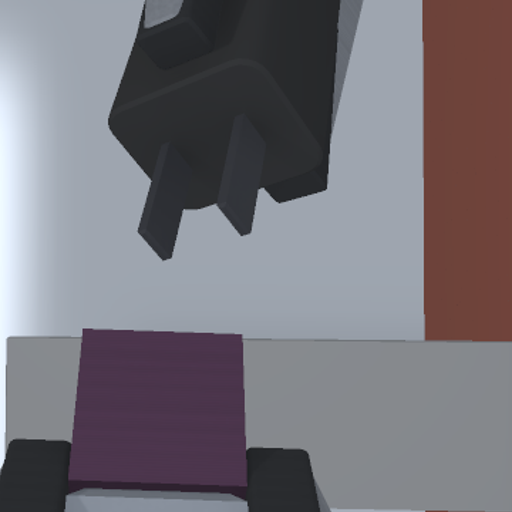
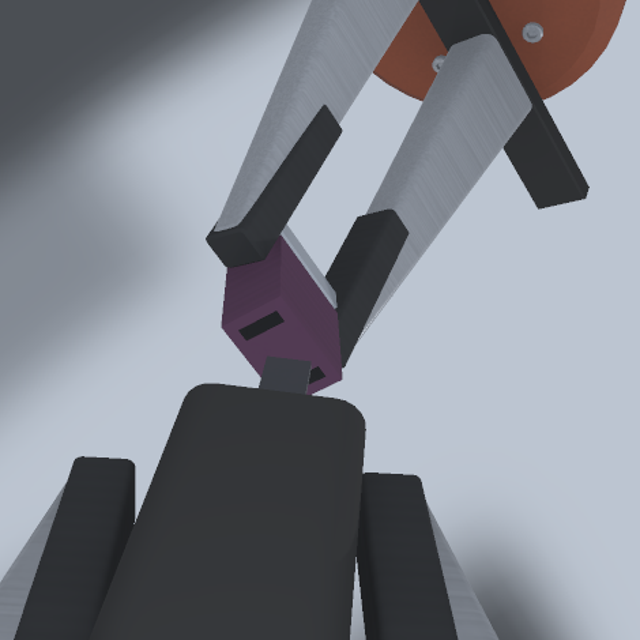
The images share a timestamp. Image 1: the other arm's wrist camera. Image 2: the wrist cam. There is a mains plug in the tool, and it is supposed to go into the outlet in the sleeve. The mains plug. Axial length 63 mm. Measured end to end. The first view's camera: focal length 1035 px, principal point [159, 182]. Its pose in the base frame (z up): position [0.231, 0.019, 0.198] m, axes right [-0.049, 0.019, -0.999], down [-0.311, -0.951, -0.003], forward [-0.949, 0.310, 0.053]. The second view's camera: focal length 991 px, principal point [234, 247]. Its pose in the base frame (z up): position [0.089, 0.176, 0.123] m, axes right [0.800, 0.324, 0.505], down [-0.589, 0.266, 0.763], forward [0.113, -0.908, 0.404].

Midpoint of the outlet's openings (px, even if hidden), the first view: [161, 357]
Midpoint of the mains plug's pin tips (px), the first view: [192, 234]
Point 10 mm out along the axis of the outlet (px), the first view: [163, 292]
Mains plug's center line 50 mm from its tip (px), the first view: [241, 18]
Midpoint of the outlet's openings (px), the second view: [282, 353]
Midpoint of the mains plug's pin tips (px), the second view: [286, 400]
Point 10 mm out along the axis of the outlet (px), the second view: [282, 392]
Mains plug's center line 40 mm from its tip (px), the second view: [242, 599]
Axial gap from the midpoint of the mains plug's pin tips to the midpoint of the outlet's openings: 17.6 mm
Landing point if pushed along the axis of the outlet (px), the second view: [286, 330]
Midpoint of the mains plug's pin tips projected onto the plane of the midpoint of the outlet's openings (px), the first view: [191, 345]

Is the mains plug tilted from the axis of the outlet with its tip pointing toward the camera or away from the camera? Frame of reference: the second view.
Away

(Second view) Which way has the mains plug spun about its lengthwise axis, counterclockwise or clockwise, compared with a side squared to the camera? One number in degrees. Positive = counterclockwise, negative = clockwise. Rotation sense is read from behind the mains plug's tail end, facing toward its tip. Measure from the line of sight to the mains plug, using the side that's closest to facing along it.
7

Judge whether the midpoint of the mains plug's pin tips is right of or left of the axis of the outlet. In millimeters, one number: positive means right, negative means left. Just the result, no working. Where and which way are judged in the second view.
0.6

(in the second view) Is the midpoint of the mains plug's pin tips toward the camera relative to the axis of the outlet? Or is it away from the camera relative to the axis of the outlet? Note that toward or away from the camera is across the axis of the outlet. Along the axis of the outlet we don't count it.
Toward

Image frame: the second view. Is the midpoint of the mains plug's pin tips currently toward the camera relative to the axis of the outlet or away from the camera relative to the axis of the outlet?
Toward

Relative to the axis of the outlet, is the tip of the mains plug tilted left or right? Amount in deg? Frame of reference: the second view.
Right, 7°

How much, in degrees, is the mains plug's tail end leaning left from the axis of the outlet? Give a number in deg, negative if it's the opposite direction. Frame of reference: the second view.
7

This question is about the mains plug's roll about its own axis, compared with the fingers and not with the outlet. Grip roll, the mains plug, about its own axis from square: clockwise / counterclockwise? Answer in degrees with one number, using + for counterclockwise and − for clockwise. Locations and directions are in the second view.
0

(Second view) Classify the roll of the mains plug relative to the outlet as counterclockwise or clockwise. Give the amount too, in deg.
Clockwise, 35°

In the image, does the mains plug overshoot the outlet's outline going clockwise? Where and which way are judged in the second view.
Yes.
